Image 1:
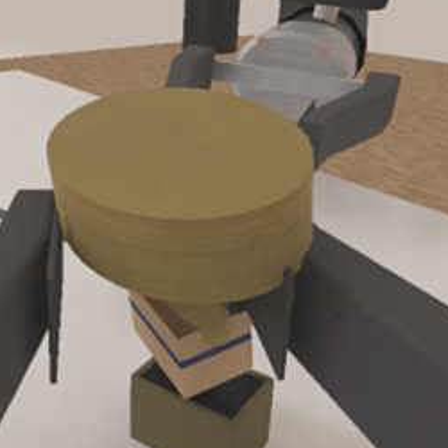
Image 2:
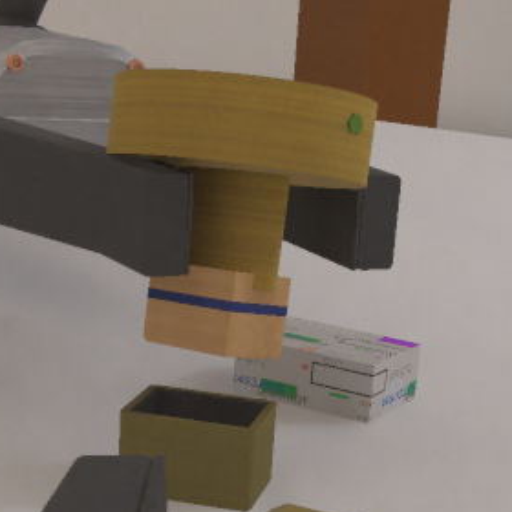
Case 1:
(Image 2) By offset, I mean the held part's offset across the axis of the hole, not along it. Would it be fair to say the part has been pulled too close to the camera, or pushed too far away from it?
pushed

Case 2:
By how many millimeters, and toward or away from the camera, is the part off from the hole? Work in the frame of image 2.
5.6 mm away from the camera.

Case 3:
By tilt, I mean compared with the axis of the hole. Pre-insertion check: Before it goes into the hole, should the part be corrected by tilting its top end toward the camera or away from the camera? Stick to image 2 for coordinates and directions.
Its top end should be tilted 11° toward the camera.

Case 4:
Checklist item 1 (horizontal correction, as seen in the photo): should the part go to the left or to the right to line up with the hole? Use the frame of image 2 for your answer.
Left

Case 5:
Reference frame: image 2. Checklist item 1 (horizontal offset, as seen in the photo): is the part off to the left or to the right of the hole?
Right

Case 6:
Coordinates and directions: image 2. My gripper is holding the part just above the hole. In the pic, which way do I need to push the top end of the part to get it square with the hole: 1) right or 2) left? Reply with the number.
2
